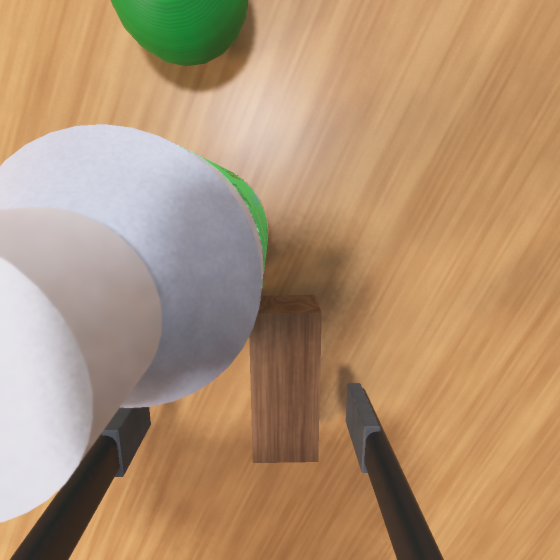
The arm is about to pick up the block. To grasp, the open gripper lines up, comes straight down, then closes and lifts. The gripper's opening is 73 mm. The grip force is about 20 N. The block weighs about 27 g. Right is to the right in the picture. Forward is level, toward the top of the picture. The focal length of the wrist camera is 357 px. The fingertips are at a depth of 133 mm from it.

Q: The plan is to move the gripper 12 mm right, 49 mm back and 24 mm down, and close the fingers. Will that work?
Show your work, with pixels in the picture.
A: Open fingertips: [202, 467] and [357, 465]
Their height above the table: 11 mm
Way in: clear.
Between the pads: nothing. They close 7 mm to the side of it.
Answer: No
